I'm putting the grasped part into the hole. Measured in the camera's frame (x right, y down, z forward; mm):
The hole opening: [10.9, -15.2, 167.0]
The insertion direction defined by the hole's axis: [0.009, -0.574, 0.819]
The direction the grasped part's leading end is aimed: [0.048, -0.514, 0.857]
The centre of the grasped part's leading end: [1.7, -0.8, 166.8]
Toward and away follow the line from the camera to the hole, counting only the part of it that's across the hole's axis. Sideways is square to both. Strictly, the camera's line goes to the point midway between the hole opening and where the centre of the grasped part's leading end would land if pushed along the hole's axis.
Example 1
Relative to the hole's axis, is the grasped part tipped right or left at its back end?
left

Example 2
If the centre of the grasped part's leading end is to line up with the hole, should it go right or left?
right

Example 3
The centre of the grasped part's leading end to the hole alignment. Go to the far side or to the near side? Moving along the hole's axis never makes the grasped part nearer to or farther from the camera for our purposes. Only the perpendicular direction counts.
near side

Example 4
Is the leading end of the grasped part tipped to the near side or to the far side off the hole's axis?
far side
